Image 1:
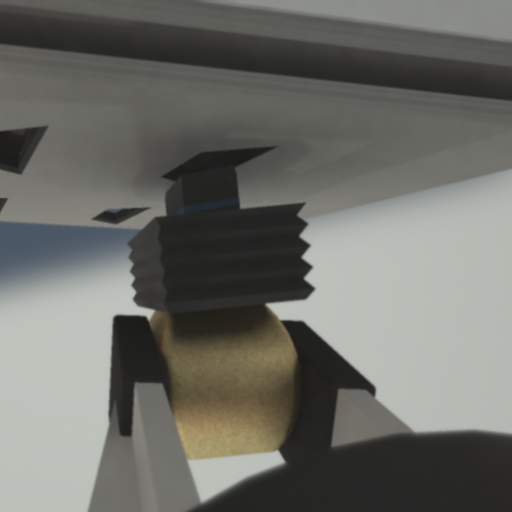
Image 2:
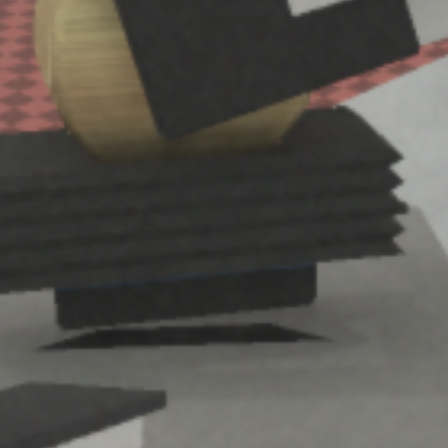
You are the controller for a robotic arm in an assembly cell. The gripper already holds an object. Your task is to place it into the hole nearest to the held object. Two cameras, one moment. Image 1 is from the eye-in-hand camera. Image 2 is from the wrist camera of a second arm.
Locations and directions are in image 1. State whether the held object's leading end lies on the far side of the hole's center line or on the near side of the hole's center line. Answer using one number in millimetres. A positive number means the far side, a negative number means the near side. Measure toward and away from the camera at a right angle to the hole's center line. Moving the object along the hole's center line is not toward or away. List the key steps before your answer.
Image 1: leading end at [192, 183], hole at [205, 167]
Image 2: leading end at [183, 307], hole at [183, 335]
Let g be the gap along the axis, d the offset away from image 1's camera, and s the offset to the right in image 1
s ≈ -2.4 mm
In image 1 it looks 3.1 mm out along the axis: 0.98 g + 0.21 d = 3.1
In image 2 it looks 0.2 mm across the axis (right is positive): -0.95 d + 0.33 s = 0.2
Solving: g = 3.4 mm, d = -1.0 mm
Answer: -1.0
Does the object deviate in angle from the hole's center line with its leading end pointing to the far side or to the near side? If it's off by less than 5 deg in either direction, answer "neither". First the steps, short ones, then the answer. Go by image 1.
If it were straight, the object would be seen about 79° from end-on
It's seen about 82° from end-on
Its tail end leans 82 - 79 = 3° to the far side, so its leading end points to the near side
Answer: neither
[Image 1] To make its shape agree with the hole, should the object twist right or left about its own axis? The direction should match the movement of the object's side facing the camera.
right
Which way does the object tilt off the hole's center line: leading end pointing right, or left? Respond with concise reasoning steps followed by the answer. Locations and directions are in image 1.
Leading end at [192, 183]
50 mm back along its center line: [218, 431]
If it were straight, that would be at [187, 434]
The difference has a component of 31.6 px right
At about 5.14 px/mm, that's 31.6 / 5.14 = 6.1 mm
Its tail end leans asin(6.1 / 50) = 7° that way, so its leading end points left
Answer: left
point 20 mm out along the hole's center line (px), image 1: [202, 266]
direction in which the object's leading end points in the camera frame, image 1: [-0.10, -0.99, 0.03]
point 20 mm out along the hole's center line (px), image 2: [178, 193]
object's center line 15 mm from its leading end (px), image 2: [179, 205]
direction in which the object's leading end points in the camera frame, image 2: [0.02, 0.97, 0.24]
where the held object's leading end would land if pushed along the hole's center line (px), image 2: [184, 331]
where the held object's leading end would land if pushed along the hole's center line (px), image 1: [193, 166]
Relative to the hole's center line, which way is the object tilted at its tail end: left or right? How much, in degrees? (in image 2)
0 deg
